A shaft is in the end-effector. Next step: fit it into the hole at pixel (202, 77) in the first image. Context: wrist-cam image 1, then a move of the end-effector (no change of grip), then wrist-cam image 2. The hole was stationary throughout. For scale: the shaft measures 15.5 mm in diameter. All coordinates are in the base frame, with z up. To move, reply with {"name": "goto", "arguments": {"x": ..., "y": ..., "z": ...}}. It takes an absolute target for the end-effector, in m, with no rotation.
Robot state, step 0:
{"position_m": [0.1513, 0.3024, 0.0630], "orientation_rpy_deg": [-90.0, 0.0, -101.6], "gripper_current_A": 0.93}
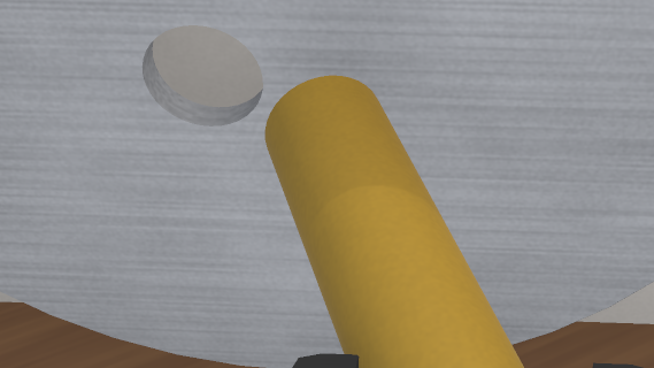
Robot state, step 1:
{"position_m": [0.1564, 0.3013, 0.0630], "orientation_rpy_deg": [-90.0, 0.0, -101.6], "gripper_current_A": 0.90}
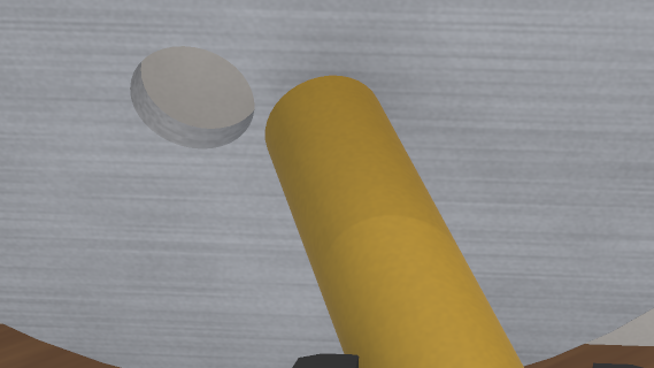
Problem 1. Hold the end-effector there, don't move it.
{"name": "goto", "arguments": {"x": 0.1564, "y": 0.3013, "z": 0.0630}}
